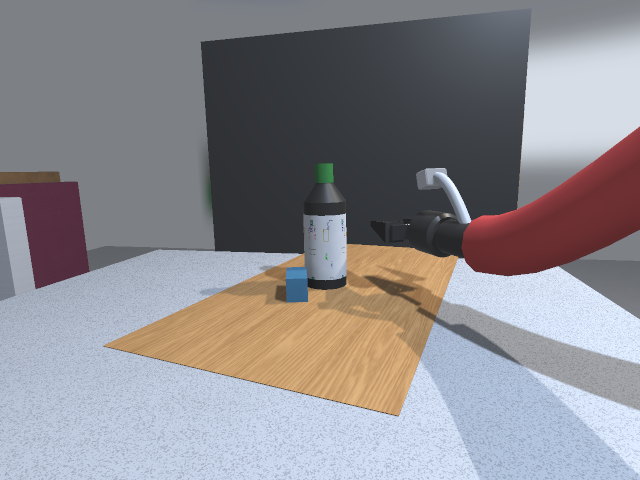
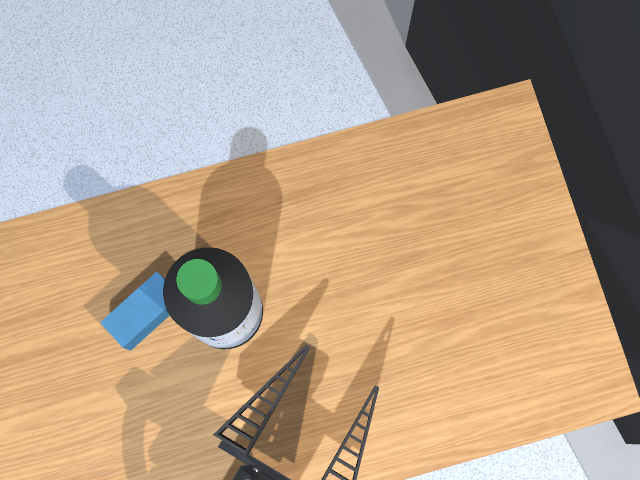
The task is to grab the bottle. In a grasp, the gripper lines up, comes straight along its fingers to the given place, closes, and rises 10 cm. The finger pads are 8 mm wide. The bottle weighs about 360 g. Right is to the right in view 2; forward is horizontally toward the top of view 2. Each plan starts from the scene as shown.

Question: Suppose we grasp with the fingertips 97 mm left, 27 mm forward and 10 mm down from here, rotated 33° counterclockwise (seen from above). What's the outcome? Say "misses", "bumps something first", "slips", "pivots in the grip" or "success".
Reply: slips

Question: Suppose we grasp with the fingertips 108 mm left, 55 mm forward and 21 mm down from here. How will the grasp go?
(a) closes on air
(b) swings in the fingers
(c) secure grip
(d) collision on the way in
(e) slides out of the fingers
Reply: d

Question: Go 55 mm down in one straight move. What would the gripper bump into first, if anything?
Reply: Nothing

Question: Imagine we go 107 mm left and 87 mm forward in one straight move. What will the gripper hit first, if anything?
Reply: The bottle

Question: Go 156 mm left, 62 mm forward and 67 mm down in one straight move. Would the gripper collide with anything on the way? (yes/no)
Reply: yes

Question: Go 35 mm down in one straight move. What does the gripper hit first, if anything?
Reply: Nothing
